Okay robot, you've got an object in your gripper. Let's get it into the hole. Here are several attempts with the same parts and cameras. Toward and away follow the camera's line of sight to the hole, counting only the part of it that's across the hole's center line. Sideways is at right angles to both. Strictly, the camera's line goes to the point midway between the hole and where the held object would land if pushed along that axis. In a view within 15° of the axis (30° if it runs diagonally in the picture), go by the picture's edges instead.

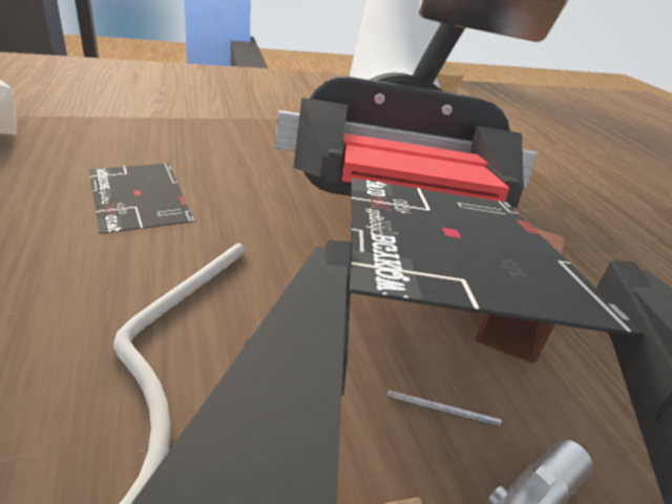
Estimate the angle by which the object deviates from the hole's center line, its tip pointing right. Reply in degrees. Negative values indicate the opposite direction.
0
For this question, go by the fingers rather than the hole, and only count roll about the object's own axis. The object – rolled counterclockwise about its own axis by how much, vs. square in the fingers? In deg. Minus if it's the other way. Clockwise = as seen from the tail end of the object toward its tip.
-5
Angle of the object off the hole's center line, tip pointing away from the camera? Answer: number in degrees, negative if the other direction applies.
0
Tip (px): (429, 191)
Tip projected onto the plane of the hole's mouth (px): (425, 184)
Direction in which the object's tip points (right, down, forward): [0.03, -0.37, 0.93]

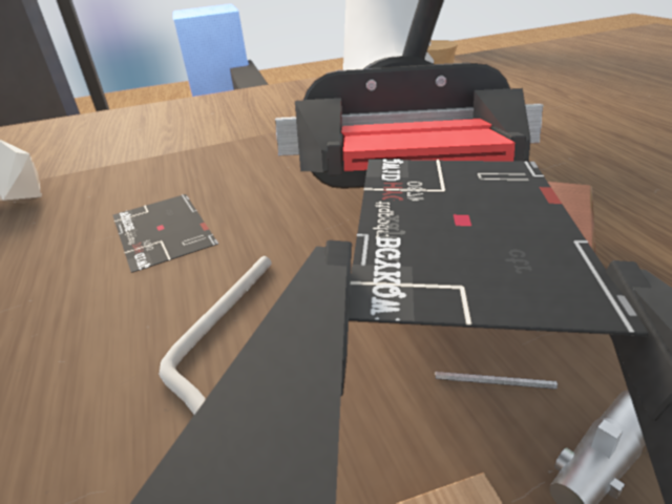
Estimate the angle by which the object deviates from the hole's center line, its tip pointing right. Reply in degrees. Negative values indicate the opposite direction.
4
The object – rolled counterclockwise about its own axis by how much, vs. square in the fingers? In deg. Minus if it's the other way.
5
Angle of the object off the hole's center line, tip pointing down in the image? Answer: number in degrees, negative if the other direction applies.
-9
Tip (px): (449, 161)
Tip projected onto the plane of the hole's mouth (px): (443, 155)
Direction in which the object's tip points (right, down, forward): [0.11, -0.51, 0.85]

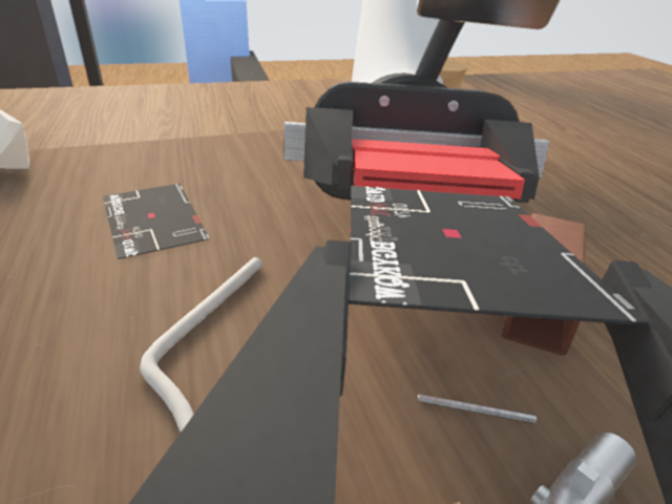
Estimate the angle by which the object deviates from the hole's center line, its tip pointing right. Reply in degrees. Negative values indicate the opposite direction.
0
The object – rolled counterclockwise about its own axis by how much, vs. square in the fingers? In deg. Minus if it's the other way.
0
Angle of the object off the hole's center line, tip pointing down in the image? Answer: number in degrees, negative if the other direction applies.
0
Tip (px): (429, 192)
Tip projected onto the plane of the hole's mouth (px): (426, 186)
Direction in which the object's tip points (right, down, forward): [0.03, -0.37, 0.93]

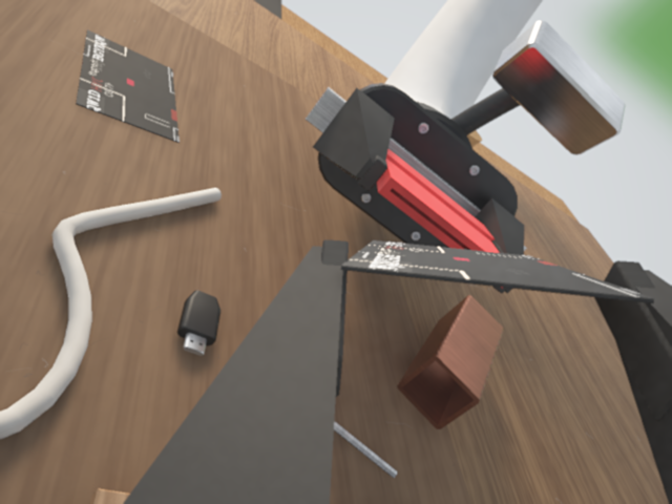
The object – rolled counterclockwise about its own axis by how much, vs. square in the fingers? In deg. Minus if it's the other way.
-1
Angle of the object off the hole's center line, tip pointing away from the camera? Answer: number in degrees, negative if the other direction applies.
18
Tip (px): (449, 249)
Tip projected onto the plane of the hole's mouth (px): (446, 242)
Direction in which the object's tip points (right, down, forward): [0.15, -0.08, 0.99]

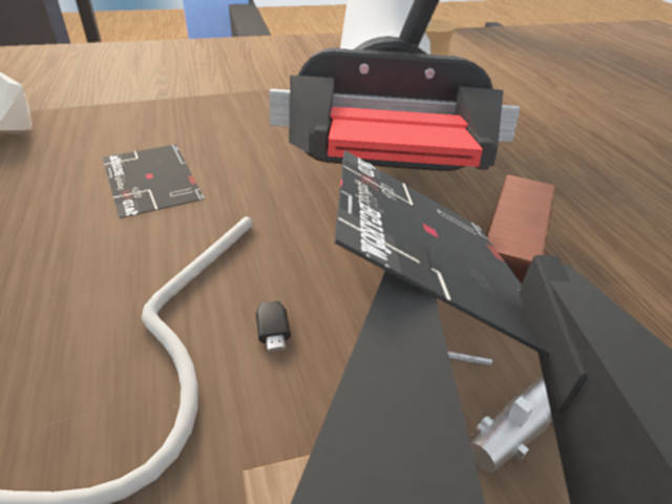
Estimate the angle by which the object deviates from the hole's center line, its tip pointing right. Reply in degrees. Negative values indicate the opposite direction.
-2
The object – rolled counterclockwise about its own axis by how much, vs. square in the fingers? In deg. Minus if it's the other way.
-26
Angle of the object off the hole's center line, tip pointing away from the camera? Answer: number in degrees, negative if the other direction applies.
5
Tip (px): (412, 190)
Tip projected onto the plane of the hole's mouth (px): (405, 164)
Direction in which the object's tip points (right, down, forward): [0.03, -0.37, 0.93]
